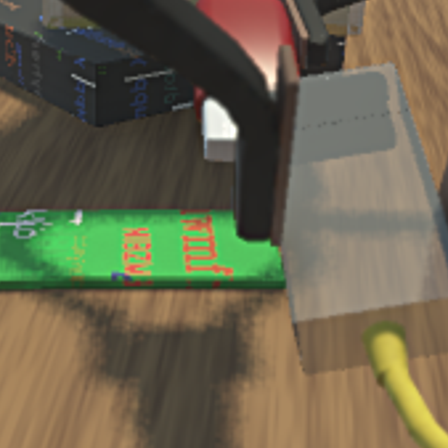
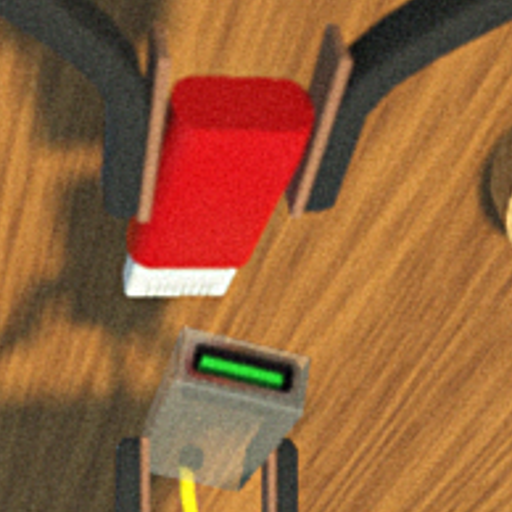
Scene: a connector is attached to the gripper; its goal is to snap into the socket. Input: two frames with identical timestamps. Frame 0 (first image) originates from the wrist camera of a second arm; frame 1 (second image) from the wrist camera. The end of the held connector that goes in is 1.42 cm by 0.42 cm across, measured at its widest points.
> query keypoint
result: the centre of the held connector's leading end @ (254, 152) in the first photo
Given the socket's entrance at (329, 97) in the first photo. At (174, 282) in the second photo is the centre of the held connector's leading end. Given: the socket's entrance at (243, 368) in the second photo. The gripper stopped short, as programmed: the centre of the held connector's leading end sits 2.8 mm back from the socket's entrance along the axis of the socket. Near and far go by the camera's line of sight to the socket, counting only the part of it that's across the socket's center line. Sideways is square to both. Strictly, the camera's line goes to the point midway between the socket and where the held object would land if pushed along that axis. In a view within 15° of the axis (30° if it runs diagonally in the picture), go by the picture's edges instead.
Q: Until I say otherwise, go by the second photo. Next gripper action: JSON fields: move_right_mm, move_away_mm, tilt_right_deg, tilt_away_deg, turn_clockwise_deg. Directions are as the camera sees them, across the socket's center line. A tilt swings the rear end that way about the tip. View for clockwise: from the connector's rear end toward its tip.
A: {"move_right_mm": 13.5, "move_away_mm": -6.4, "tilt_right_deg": -1, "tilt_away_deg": -2, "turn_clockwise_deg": 16}
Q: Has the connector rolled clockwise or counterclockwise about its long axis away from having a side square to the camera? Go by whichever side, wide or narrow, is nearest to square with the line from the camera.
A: counterclockwise
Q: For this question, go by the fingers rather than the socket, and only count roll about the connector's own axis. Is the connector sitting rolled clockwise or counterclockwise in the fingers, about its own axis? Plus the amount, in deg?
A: 0°
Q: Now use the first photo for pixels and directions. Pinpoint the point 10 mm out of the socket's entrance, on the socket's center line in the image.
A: (319, 59)
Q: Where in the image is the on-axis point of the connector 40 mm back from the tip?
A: (240, 19)
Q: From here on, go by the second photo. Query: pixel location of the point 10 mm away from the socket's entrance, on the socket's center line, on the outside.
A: (258, 341)
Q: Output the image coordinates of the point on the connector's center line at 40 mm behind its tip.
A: (238, 117)
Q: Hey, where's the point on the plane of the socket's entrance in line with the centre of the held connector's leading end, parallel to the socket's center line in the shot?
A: (171, 290)
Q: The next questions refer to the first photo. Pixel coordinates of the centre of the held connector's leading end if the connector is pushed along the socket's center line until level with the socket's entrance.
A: (256, 164)
